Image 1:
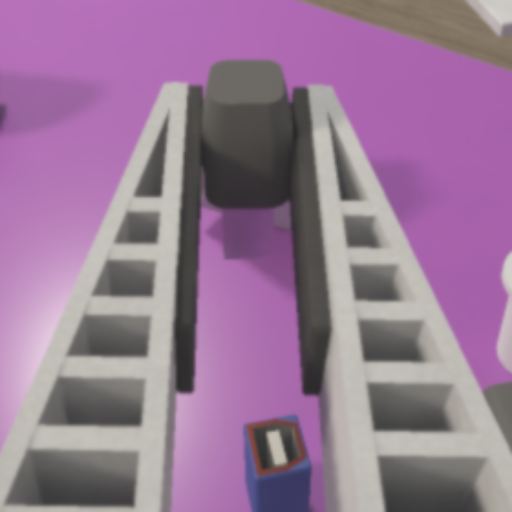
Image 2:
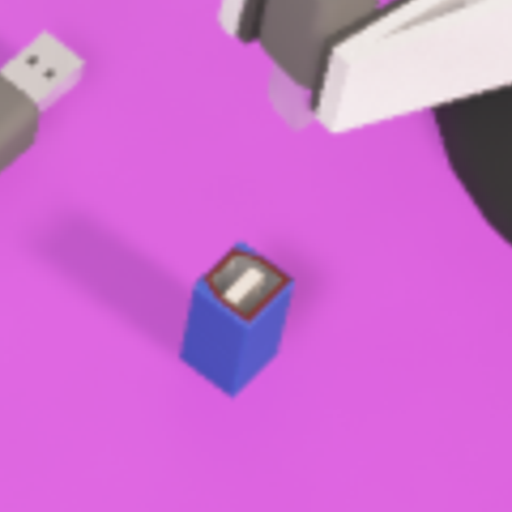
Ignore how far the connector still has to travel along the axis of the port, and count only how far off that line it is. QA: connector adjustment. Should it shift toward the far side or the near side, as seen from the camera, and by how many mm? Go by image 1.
Near side, 1.5 mm
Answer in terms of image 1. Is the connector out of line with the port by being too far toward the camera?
No
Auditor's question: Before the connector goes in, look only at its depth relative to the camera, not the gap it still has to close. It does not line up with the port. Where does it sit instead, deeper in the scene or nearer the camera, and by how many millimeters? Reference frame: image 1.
Deeper in the scene, 1.5 mm
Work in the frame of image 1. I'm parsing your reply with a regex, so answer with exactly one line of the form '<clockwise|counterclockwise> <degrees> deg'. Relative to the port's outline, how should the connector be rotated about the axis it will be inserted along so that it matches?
counterclockwise 11 deg
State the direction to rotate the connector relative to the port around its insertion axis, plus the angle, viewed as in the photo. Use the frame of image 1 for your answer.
counterclockwise, 11°
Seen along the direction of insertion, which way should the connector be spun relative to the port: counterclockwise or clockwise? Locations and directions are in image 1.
It should be spun counterclockwise.
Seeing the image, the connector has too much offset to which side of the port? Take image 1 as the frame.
The left
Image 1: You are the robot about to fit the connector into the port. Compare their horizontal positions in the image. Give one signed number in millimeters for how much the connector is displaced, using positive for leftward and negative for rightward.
+4.3 mm
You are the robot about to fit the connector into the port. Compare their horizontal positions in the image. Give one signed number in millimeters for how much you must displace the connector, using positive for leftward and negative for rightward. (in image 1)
-4.3 mm
